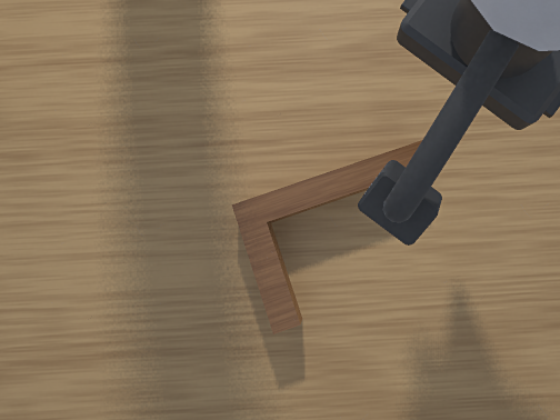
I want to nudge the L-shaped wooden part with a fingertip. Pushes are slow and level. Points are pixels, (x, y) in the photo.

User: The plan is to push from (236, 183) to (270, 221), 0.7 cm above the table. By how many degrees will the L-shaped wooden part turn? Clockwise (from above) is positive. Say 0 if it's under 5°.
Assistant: -18
